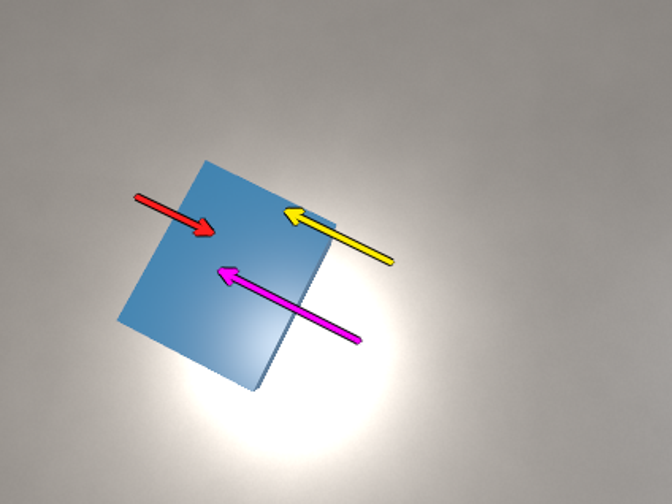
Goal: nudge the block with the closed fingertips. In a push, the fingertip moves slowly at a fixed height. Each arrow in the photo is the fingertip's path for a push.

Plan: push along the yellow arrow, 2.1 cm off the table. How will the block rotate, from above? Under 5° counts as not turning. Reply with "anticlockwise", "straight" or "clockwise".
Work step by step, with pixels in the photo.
The push goes from [391, 262] to [287, 211].
In the photo, it goes mostly left.
The center of mass is at [234, 279].
The push's line passes above the center of mass.
Pushing left, above the center of mass, turns it counterclockwise.
Answer: anticlockwise
